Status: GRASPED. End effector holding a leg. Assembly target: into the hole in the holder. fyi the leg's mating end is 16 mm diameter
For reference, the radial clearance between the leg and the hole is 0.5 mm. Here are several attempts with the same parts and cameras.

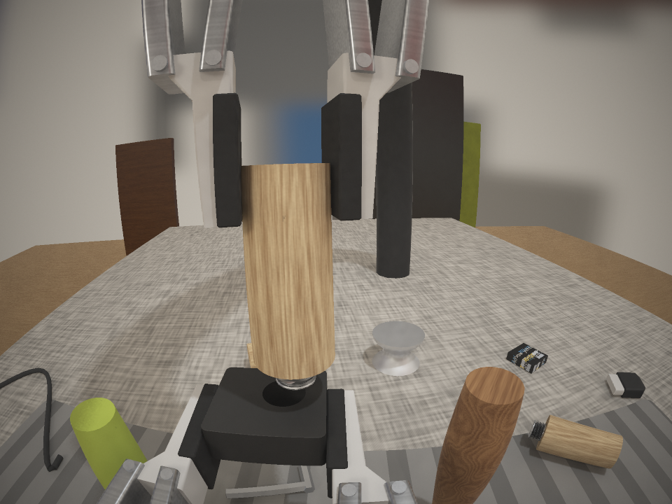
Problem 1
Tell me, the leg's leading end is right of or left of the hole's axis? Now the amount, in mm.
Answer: 5.1 mm right
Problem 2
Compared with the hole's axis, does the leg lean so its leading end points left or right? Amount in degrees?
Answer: 0 degrees
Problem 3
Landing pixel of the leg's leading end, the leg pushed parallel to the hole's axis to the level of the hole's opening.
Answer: (296, 391)

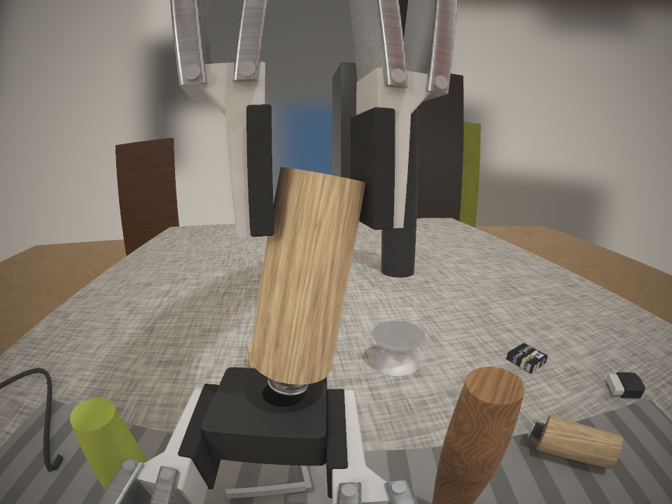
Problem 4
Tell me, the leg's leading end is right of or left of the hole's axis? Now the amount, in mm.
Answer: 1.7 mm right
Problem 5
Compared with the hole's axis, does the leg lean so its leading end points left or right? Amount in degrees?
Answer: 11 degrees left
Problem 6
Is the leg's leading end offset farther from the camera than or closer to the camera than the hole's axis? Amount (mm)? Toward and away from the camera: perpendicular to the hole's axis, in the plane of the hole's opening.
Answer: 0.7 mm closer
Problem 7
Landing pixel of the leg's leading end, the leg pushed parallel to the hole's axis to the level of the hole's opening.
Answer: (288, 393)

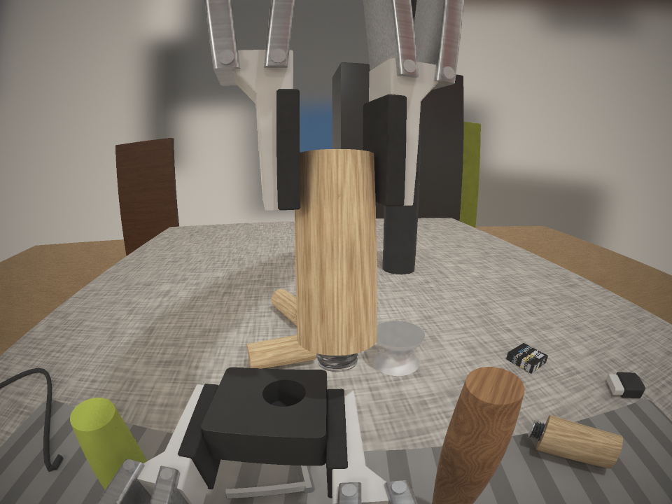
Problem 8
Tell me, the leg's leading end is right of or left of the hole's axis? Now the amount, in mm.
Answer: 21.6 mm right
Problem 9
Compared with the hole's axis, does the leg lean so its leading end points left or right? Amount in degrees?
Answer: 0 degrees
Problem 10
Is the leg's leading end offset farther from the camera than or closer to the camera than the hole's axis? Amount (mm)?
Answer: 4.9 mm farther
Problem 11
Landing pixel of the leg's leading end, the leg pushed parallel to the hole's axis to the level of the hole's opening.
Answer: (337, 382)

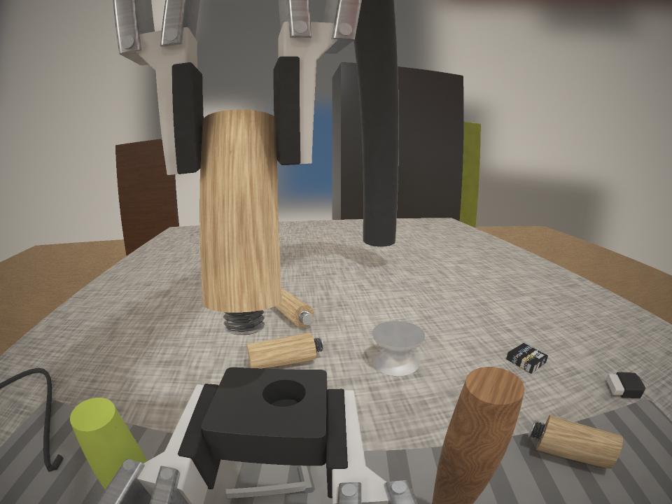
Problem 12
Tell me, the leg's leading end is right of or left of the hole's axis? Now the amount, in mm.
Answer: 12.2 mm left
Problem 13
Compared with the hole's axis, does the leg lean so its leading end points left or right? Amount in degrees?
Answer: 2 degrees left
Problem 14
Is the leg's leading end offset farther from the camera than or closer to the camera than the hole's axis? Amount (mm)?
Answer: 10.8 mm farther
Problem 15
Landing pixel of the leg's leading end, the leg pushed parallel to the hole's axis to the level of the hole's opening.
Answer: (252, 379)
